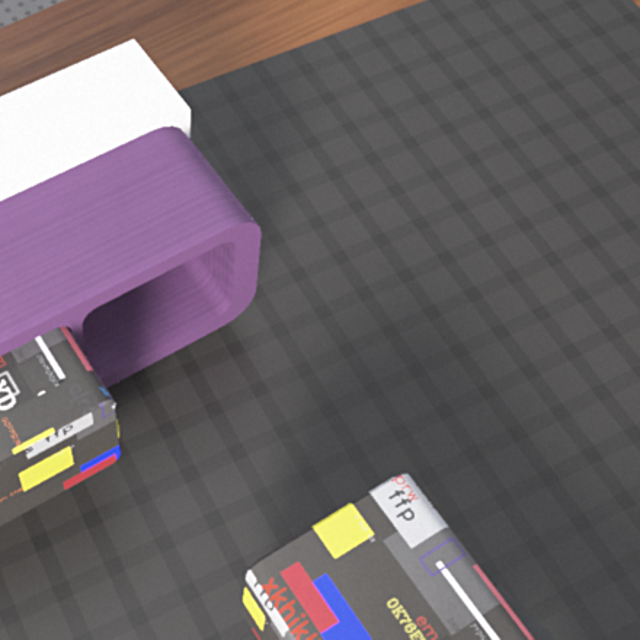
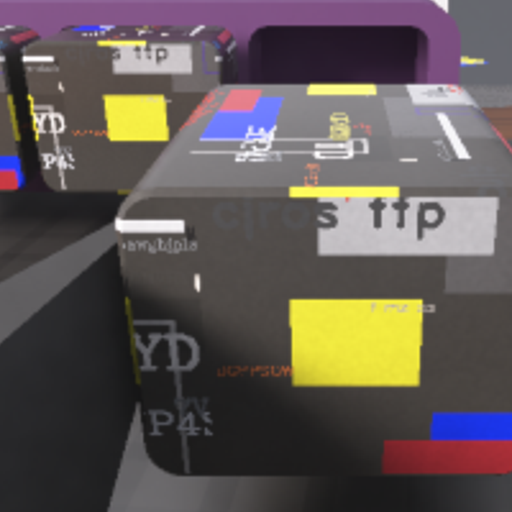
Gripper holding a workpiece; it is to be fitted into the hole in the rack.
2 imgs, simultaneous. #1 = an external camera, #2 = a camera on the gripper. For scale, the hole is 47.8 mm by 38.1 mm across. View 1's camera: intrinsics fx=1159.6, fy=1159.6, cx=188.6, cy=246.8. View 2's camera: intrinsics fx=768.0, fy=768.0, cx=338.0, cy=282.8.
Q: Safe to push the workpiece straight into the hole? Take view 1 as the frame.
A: Yes. It's lined up and straight, so slide it straight in.
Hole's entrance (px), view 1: (161, 312)
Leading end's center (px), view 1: (322, 543)
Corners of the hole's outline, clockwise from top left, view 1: (80, 315), (236, 236), (231, 309), (90, 384)
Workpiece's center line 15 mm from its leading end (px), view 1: (358, 594)
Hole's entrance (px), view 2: (338, 99)
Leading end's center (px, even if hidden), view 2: (338, 188)
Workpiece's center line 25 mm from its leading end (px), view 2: (338, 239)
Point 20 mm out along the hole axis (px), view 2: (338, 116)
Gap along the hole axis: 77.7 mm
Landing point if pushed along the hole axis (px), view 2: (338, 99)
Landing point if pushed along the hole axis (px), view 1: (161, 312)
